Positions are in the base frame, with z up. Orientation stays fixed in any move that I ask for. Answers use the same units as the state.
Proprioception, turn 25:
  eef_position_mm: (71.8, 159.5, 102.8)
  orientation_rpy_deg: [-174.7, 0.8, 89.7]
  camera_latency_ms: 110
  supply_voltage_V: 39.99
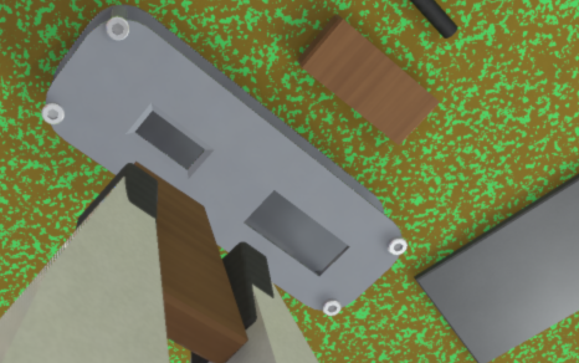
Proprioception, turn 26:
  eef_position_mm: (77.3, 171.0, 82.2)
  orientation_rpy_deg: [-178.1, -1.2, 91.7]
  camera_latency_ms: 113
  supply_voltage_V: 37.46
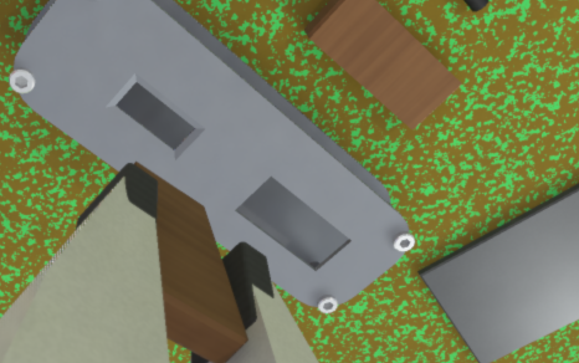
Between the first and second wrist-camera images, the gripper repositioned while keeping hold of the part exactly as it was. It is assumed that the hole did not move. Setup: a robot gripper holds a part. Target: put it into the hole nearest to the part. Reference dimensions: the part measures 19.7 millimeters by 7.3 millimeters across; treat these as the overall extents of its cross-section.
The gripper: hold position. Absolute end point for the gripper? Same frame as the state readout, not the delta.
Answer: (77.3, 171.0, 82.2)
